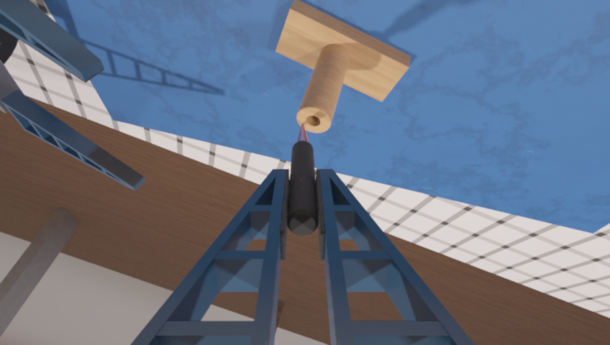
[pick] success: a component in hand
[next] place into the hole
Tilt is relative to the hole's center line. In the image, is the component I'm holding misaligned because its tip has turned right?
No

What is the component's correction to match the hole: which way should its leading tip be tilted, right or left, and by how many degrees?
Right, 7 degrees

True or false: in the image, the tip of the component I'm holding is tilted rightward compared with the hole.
False

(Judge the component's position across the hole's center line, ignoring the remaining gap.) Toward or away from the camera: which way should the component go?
Toward the camera

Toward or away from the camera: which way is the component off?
Away from the camera

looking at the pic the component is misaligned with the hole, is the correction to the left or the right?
to the right

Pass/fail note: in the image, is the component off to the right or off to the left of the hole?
Off to the left

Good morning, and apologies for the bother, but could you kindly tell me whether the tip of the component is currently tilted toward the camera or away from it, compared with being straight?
Away

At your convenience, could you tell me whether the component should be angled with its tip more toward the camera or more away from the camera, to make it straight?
Toward
